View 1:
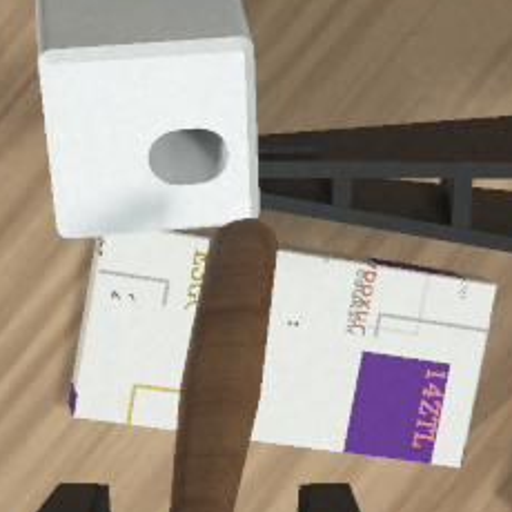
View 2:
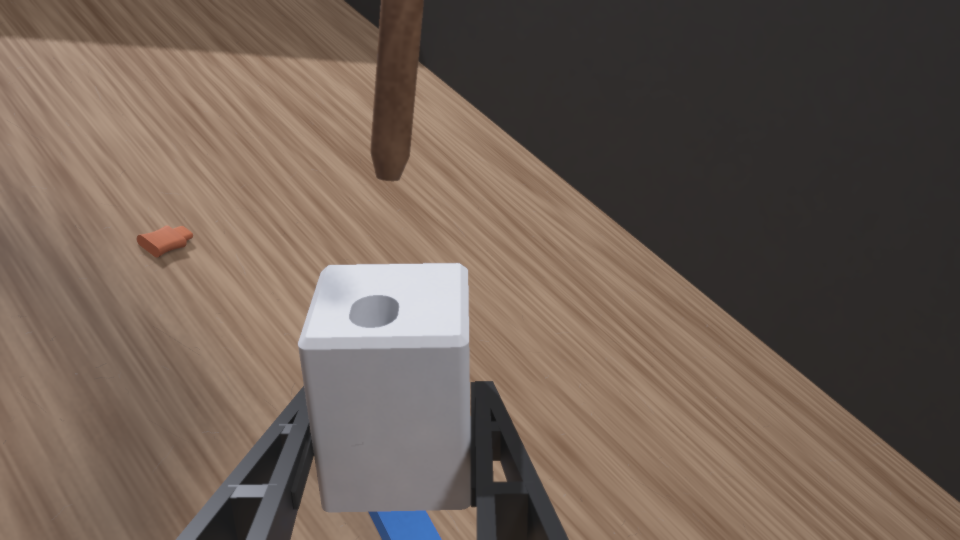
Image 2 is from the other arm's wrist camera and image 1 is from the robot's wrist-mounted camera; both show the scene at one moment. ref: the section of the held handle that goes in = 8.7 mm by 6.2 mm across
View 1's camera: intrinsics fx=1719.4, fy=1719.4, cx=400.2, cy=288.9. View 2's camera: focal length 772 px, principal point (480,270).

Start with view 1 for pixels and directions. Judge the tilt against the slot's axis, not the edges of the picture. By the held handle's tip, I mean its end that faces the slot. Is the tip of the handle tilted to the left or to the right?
The tip is tilted to the right.

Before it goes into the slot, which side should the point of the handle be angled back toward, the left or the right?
It should be angled back toward the left.
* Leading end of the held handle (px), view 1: (245,231)
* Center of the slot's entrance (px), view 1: (188,157)
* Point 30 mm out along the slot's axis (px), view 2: (361,158)
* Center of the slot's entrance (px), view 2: (374,310)
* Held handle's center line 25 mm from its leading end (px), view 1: (231,324)
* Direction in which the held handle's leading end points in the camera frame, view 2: [-0.12, 0.94, 0.32]
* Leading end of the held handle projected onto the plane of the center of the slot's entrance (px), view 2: (398,325)

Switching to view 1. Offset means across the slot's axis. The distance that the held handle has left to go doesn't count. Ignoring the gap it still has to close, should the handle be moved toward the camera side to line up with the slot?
No
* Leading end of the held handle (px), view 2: (387,177)
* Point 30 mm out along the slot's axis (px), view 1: (210,272)

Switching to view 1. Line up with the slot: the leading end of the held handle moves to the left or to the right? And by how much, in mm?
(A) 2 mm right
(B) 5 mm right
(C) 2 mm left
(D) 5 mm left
D
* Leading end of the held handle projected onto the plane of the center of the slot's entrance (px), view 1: (221,125)

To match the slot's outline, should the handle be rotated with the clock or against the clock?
with

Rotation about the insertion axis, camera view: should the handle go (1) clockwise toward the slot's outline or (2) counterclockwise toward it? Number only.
1

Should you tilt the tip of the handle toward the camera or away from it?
toward

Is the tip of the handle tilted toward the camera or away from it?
away

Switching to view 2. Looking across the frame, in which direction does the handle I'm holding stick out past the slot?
To the right.

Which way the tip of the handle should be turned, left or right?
It should be turned to the right.

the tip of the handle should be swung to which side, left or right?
right
